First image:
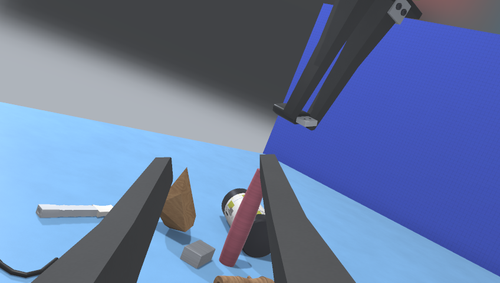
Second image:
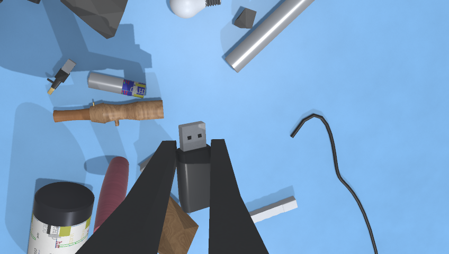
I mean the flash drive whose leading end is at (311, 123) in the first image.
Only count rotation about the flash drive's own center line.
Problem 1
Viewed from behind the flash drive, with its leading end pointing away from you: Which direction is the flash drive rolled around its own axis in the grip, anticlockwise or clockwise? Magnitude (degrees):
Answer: clockwise, 28°
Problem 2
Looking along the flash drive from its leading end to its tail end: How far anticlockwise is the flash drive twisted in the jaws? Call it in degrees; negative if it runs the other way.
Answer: 28
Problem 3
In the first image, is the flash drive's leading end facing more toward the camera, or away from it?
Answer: toward
